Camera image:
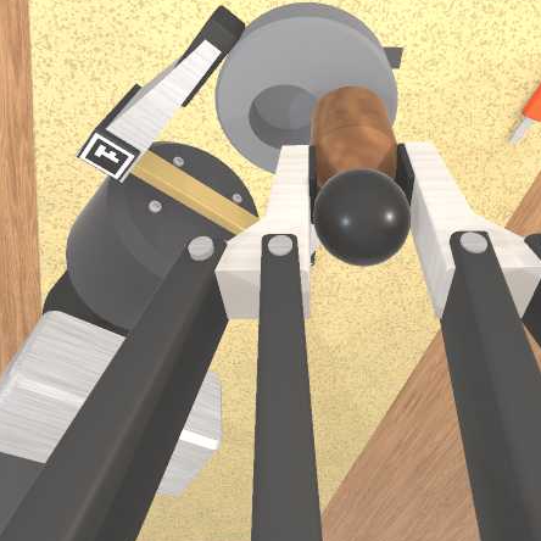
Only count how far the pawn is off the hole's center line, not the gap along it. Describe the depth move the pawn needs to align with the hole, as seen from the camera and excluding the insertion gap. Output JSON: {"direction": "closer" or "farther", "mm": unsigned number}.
{"direction": "farther", "mm": 1.2}

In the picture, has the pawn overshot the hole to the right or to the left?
It has overshot to the right.

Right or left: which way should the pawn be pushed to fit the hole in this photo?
It should be pushed to the left.

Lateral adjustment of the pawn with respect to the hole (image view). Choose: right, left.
Left
